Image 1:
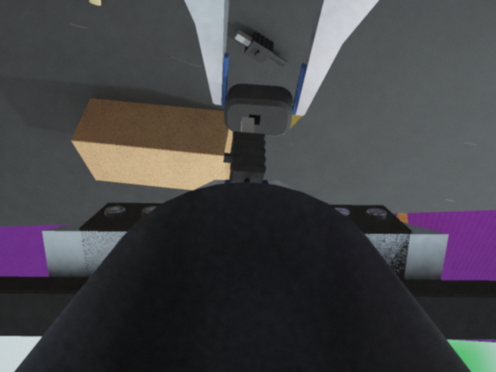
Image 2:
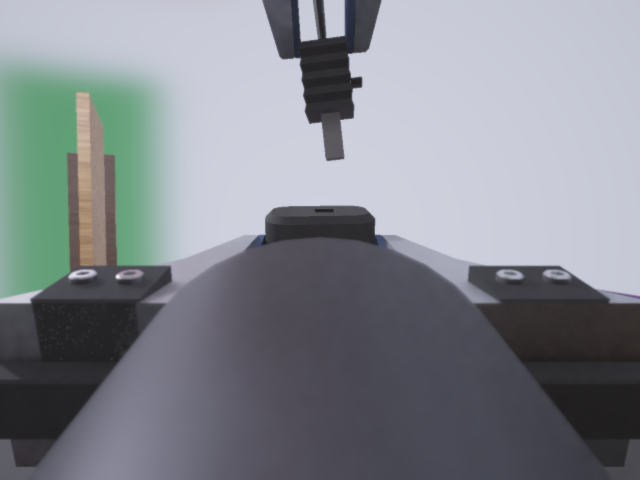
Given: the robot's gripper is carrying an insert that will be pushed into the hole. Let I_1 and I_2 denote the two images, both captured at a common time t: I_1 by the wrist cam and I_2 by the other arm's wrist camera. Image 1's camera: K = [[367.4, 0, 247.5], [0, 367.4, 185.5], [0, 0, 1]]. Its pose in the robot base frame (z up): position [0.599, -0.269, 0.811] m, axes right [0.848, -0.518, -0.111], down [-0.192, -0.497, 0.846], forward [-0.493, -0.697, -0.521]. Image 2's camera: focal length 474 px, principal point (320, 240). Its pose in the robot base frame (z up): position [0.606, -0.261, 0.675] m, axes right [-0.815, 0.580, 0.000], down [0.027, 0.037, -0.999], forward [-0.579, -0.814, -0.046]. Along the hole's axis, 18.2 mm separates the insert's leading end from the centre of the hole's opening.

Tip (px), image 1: (247, 121)
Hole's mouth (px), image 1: (254, 119)
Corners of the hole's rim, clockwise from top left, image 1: (248, 114), (260, 115), (259, 125), (248, 124)
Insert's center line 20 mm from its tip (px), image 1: (247, 155)
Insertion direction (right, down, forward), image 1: [0.09, -0.73, 0.68]
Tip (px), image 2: (335, 159)
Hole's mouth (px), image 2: (324, 210)
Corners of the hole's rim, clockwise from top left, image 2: (314, 209), (333, 208), (335, 212), (315, 212)
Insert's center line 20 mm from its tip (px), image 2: (328, 93)
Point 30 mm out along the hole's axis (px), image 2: (324, 119)
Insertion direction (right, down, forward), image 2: [0.00, 0.97, 0.24]
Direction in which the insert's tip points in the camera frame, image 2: [0.11, 0.99, 0.02]
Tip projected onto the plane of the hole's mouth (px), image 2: (334, 217)
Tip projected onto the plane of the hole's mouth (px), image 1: (250, 99)
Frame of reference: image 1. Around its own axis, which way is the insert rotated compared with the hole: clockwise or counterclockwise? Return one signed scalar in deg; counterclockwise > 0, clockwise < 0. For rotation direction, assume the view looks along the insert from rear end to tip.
-7
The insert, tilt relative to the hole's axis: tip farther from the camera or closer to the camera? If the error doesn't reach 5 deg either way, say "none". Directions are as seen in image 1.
Closer
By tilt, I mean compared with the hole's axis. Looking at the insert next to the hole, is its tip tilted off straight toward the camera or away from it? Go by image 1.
Its tip is tilted off toward the camera.
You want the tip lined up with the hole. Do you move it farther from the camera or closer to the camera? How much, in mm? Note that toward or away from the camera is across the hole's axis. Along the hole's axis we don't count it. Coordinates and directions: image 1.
12 mm farther
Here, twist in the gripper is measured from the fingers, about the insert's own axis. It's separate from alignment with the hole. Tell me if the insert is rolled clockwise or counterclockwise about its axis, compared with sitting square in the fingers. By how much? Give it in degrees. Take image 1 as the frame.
7 deg clockwise
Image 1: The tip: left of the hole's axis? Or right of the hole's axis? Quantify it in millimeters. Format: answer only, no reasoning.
3 mm left
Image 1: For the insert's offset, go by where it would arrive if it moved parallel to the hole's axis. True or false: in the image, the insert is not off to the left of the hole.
False
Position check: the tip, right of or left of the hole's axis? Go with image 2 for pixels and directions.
Right
